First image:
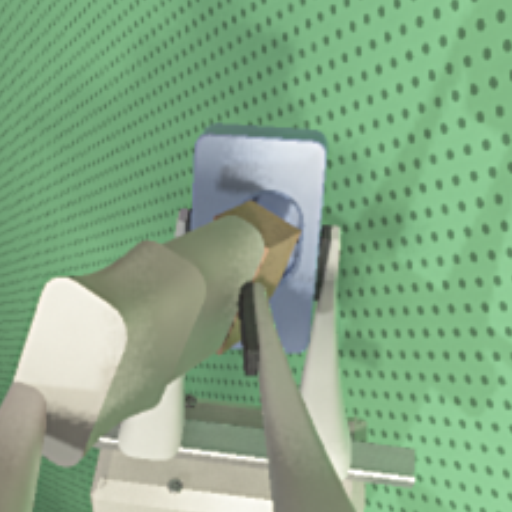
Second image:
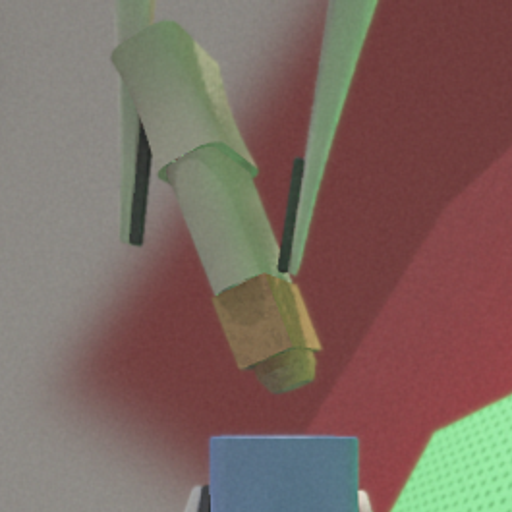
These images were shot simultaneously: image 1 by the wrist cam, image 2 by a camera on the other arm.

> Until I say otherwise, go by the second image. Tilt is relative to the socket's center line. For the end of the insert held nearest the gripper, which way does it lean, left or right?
left
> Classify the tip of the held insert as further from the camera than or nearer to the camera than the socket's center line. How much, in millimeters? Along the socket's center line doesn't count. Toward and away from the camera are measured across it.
Nearer, 1 mm
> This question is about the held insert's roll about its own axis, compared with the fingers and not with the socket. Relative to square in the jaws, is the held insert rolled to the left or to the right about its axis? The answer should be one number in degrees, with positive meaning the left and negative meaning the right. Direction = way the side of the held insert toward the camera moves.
21
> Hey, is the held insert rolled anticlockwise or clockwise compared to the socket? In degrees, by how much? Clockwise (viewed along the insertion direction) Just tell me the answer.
Clockwise, 21°
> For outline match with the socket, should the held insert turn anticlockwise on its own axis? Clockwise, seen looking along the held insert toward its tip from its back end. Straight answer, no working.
Yes
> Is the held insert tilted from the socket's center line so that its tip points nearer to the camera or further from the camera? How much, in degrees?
Further, 3°
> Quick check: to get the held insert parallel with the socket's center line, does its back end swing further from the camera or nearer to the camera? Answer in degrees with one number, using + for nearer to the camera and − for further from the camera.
-3
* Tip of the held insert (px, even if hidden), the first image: (265, 259)
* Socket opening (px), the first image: (268, 239)
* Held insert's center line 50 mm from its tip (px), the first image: (140, 331)
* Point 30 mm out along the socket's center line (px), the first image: (258, 279)
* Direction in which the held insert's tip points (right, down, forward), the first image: [0.47, -0.33, 0.82]
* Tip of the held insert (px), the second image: (293, 387)
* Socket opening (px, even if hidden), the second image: (292, 445)
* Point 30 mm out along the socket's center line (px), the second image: (291, 308)
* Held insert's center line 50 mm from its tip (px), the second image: (207, 166)
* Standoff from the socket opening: 13 mm
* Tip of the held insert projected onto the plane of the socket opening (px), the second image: (294, 444)
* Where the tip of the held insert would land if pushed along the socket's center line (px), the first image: (269, 244)
